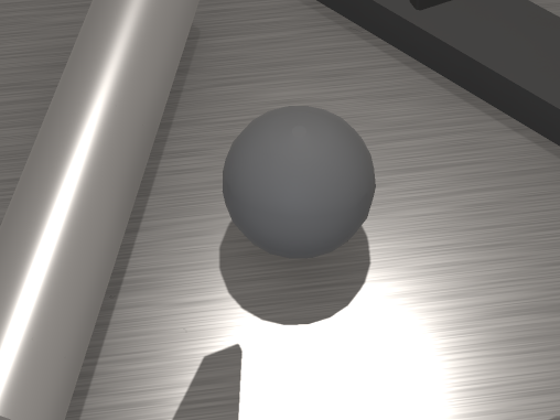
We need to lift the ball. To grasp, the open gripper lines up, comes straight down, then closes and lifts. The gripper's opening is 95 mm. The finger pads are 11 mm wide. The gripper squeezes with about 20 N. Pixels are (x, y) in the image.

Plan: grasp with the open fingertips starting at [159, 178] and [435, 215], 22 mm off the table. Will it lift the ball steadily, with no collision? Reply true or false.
true
